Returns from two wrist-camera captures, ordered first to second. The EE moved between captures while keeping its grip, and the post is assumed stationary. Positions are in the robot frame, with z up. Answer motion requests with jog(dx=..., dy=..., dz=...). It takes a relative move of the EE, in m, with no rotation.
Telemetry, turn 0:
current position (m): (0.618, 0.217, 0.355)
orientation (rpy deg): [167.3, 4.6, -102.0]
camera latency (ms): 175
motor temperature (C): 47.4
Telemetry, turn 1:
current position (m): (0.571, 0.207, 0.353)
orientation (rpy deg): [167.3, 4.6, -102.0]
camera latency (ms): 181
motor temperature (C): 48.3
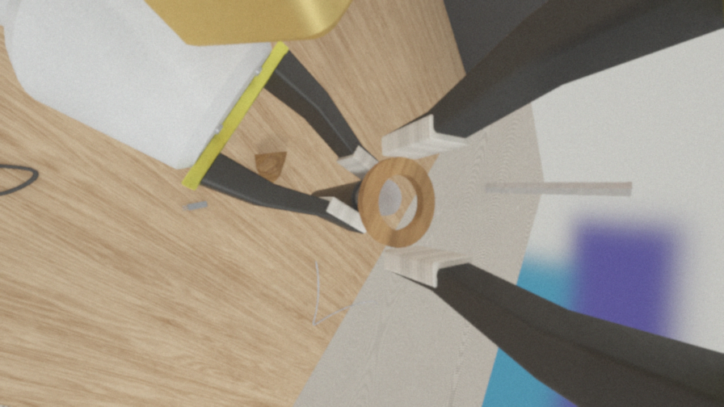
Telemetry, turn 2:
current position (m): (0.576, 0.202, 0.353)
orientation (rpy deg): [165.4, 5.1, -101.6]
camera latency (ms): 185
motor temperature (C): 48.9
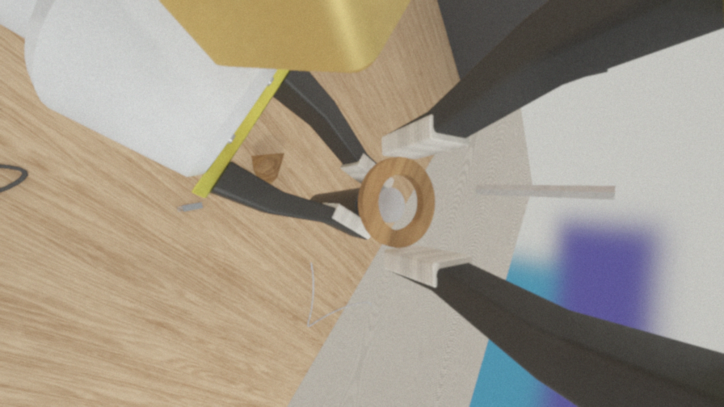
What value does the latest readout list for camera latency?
185 ms
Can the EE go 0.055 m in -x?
jog(dx=-0.055, dy=0.000, dz=0.000)
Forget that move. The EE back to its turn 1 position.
jog(dx=-0.005, dy=0.005, dz=0.000)
